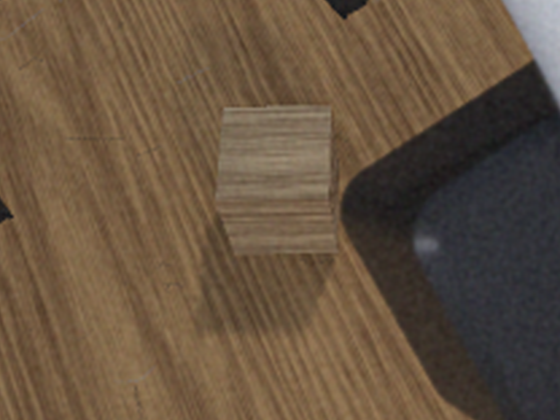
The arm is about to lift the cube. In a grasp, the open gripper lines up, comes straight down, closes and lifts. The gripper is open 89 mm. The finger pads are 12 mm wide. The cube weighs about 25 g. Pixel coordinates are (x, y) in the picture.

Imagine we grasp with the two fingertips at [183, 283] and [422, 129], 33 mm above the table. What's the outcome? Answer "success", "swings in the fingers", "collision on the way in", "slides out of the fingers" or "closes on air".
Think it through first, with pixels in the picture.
Way in: clear.
The fingers overlap it by 2 mm from their tips.
They meet a corner or a slope.
That's too steep for friction to hold.
Answer: slides out of the fingers
